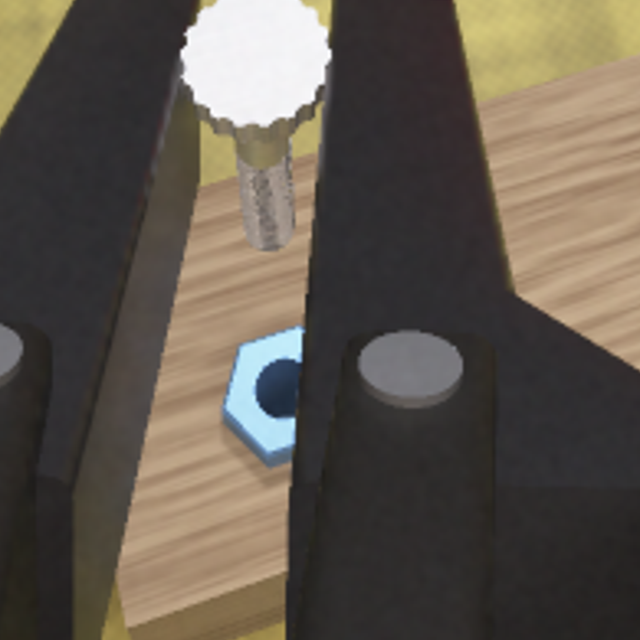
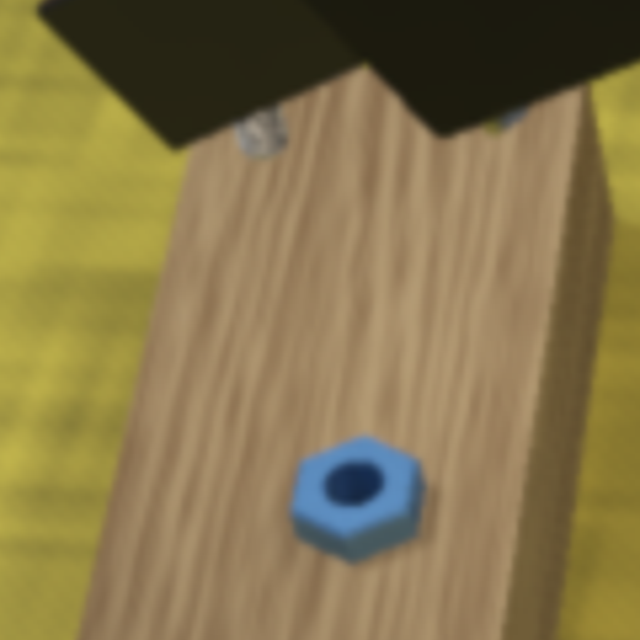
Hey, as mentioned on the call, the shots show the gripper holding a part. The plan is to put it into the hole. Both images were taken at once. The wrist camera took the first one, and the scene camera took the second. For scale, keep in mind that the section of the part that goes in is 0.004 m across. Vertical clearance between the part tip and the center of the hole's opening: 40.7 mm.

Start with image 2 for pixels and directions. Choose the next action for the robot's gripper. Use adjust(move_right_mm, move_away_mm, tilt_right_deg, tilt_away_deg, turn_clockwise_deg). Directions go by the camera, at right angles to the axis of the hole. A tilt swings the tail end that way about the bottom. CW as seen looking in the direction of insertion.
adjust(-0.1, 0.2, 0, 0, 0)
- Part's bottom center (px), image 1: (269, 227)
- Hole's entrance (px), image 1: (284, 388)
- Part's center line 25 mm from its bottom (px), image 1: (258, 83)
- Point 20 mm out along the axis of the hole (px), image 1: (278, 316)
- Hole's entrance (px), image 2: (353, 483)
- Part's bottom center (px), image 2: (265, 143)
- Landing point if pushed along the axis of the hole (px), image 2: (355, 485)
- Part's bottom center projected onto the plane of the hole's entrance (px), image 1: (282, 390)
